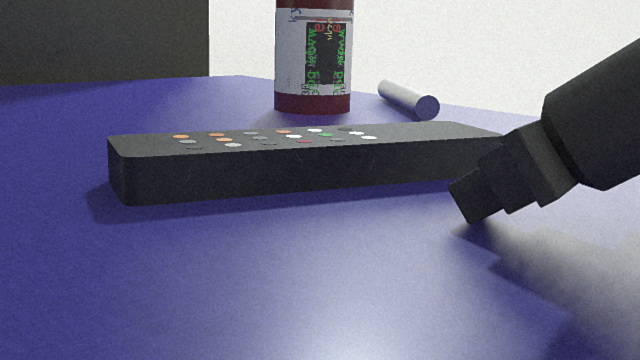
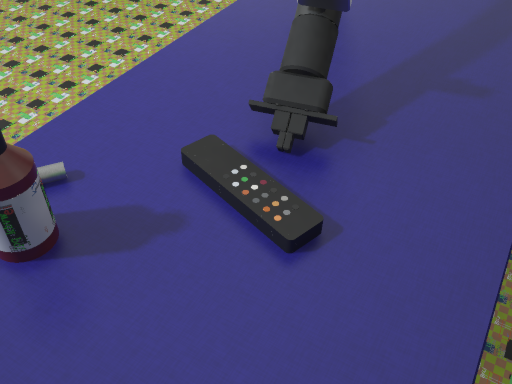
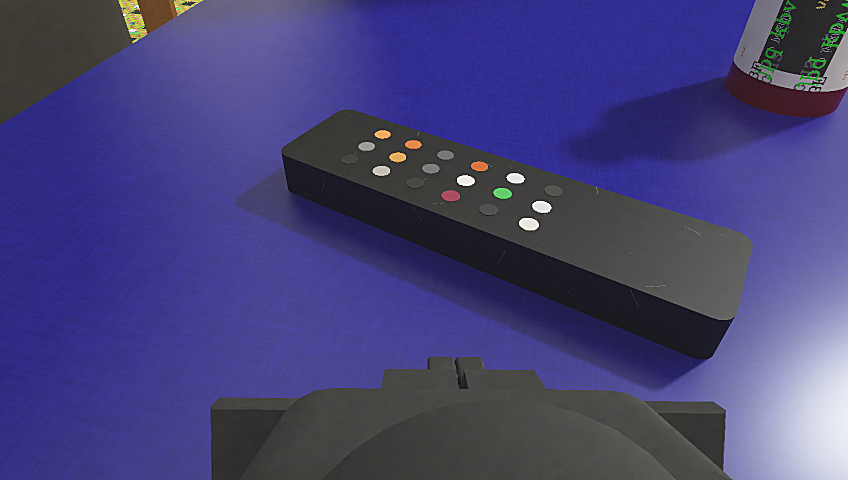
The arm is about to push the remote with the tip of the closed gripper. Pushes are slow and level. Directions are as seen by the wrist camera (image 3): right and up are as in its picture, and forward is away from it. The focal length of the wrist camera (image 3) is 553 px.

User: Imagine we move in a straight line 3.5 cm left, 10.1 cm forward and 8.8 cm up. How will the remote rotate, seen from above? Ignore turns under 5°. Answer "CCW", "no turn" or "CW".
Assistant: CW
